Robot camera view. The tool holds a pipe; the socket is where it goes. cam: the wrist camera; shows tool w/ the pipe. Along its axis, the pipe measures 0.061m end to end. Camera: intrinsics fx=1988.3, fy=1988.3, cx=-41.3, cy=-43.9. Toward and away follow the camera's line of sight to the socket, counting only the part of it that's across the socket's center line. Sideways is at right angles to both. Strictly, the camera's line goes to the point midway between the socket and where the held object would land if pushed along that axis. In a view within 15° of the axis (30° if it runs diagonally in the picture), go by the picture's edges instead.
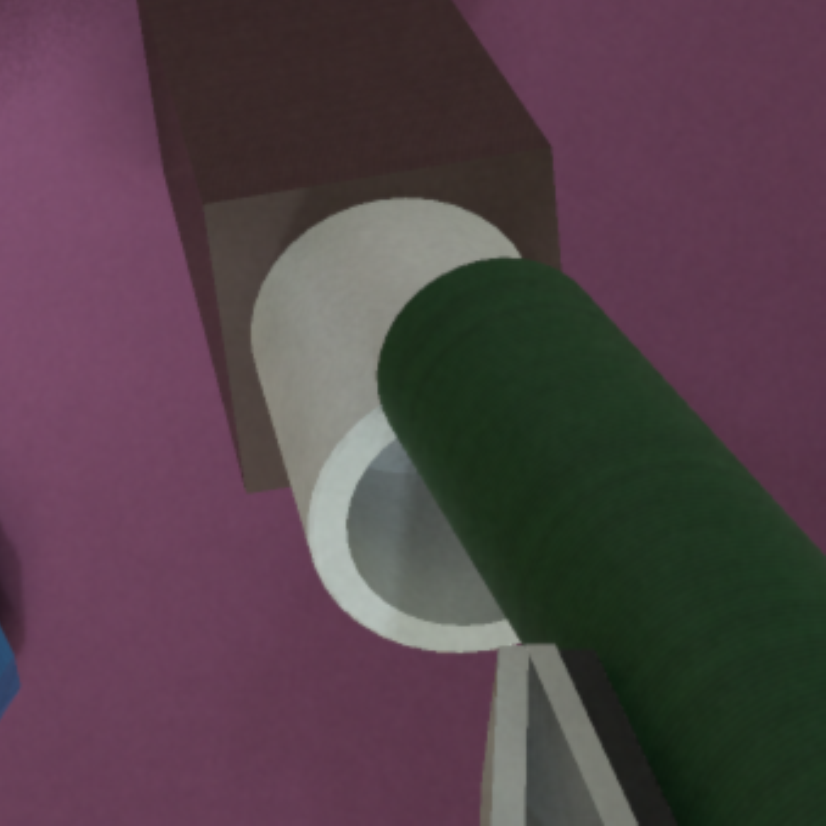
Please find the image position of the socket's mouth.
(476, 518)
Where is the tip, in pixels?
(492, 366)
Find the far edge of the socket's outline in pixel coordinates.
(521, 614)
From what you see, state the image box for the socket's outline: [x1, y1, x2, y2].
[346, 407, 606, 625]
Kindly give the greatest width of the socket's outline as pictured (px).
264 px
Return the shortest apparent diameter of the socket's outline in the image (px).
214 px
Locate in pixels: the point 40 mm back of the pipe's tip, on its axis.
(747, 708)
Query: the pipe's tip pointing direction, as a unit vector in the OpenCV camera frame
[-0.10, -0.28, 0.96]
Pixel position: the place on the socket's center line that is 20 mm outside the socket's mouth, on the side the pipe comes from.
(553, 699)
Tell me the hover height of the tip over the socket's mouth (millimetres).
1 mm
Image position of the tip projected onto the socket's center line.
(480, 527)
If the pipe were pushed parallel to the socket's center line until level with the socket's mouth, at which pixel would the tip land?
(488, 358)
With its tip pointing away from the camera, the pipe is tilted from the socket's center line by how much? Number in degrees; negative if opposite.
2
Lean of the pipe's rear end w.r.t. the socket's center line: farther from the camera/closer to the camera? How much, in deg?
closer, 2°
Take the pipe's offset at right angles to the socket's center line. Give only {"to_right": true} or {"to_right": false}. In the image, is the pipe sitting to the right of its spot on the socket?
{"to_right": true}
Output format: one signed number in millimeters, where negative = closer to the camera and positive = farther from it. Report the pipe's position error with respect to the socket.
-13
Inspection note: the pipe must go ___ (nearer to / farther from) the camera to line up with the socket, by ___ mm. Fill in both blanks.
Farther from, 13 mm
